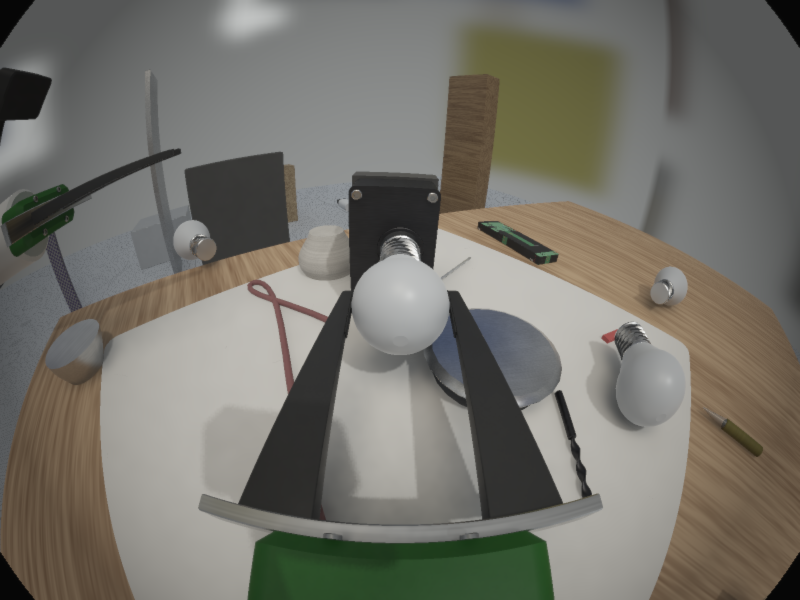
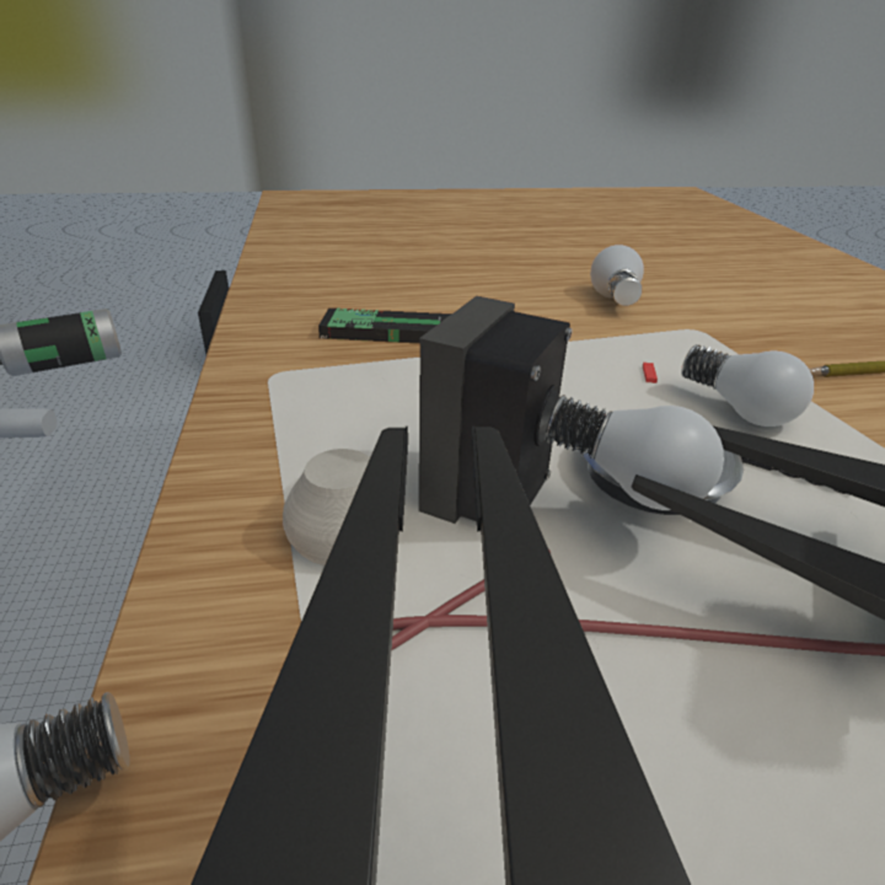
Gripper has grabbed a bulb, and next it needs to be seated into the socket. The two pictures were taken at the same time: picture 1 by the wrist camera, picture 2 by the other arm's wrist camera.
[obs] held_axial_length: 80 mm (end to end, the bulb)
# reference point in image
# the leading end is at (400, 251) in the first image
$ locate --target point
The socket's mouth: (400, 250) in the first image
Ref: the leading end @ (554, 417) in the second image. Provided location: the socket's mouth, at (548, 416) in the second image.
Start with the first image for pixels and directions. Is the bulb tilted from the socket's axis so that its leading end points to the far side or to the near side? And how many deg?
6° to the near side

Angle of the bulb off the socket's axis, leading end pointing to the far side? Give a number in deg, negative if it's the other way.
-6

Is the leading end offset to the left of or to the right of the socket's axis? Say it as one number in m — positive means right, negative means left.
0.000

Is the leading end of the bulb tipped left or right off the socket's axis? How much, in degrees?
0°

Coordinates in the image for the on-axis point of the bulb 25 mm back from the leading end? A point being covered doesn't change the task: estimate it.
(400, 272)

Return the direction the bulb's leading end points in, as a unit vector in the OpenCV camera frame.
[0.00, -0.62, 0.78]

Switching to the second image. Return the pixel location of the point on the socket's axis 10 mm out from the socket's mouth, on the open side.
(567, 421)

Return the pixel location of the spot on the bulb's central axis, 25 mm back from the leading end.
(602, 435)

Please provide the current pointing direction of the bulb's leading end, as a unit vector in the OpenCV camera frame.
[-0.89, -0.35, 0.31]

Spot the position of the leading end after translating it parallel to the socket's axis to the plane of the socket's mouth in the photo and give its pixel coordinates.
(548, 416)

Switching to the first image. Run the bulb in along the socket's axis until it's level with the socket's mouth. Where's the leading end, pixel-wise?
(400, 250)
